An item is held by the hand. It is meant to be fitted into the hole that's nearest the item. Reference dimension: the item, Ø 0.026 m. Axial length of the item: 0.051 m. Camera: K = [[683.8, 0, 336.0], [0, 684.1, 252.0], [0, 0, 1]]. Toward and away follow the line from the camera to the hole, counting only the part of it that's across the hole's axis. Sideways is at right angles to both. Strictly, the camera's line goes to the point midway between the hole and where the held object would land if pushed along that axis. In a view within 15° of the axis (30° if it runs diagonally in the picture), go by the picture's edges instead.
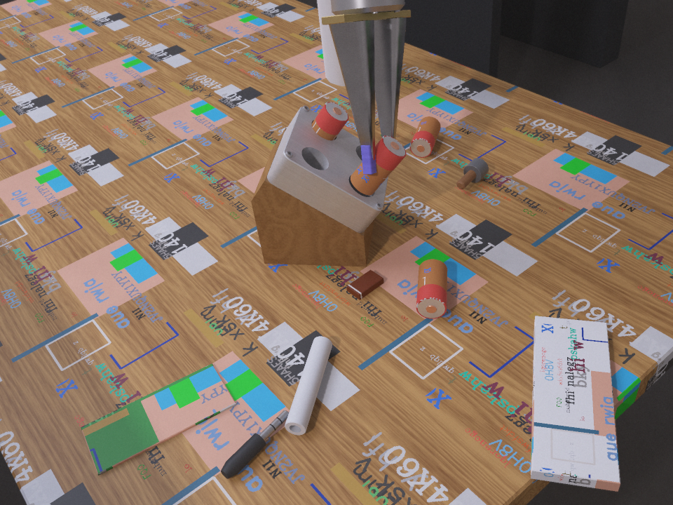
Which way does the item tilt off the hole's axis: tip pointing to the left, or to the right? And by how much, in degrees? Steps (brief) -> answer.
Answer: Tip at (362, 184)
50 mm back along its center line: (394, 146)
If it were straight, that would be at (392, 146)
The difference has a component of 1.4 px to the right
At about 1.16 px/mm, that's 1.4 / 1.16 = 1.2 mm
Its tail end leans asin(1.2 / 50) = 1° that way, so its tip points to the left
Final answer: 1° left

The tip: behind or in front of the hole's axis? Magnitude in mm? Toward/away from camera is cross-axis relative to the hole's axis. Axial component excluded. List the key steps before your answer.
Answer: Tip at (362, 184), hole at (361, 185)
Gap along the axis ≈ 0.8 mm
Pushed straight in, it lands at (361, 185)
Its miss has a component of 0.1 px away from the viewer
Scale that way ≈ 0.6 px/mm
Offset = 0.1 / 0.6 = 0.2 mm
Final answer: 0.2 mm behind

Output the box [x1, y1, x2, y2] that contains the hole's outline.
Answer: [348, 174, 374, 197]

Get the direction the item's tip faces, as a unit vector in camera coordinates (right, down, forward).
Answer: [-0.54, 0.61, 0.58]

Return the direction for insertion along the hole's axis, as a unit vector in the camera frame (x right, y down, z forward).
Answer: [-0.50, 0.60, 0.63]

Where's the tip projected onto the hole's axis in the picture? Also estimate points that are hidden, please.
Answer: (362, 185)

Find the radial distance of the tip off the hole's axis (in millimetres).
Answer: 0.4
